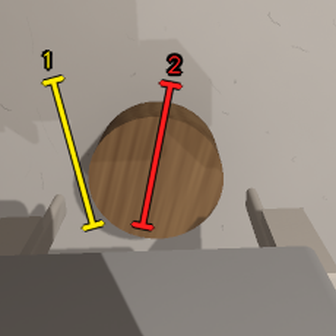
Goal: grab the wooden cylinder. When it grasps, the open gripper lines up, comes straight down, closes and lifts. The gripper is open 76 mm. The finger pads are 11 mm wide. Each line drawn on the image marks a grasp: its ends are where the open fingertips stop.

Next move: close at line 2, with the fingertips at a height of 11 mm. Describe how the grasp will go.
It's held firmly, and lifts cleanly.
